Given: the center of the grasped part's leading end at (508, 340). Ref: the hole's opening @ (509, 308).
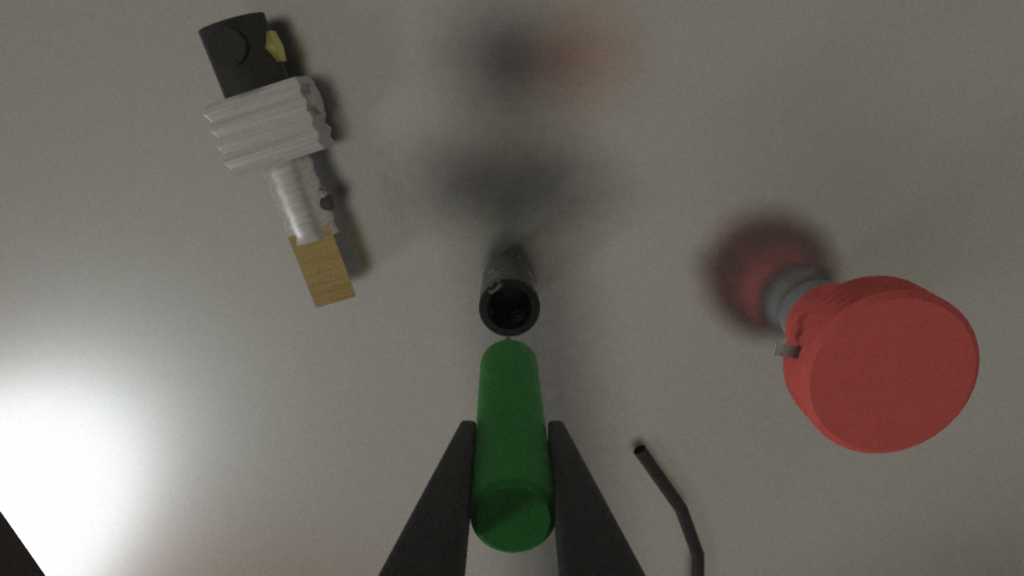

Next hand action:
It's lined up and straight, so slide it straight in.

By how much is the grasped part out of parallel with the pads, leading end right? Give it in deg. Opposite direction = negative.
-1

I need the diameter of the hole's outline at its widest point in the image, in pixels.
45 px

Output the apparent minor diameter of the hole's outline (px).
42 px

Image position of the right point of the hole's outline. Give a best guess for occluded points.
(531, 308)

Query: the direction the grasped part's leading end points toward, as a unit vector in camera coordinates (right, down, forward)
[-0.02, -0.29, 0.96]

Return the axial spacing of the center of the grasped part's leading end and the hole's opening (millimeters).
20.5 mm

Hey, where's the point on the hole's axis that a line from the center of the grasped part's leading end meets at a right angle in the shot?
(509, 334)

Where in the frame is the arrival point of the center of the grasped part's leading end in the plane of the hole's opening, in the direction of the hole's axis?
(508, 313)

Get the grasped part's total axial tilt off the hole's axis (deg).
1°

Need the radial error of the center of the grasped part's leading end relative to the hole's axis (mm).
1.5 mm
